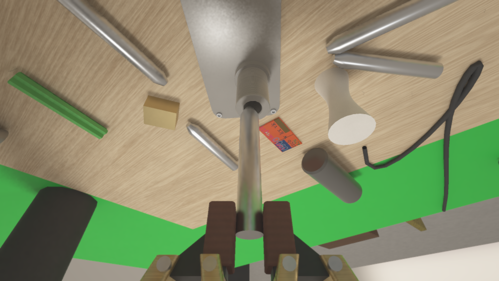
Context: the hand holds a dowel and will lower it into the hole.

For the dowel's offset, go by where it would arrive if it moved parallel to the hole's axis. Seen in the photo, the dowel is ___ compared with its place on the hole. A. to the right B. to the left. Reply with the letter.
B
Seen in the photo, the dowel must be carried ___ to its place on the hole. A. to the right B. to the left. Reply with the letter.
A
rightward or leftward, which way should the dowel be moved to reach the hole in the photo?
rightward
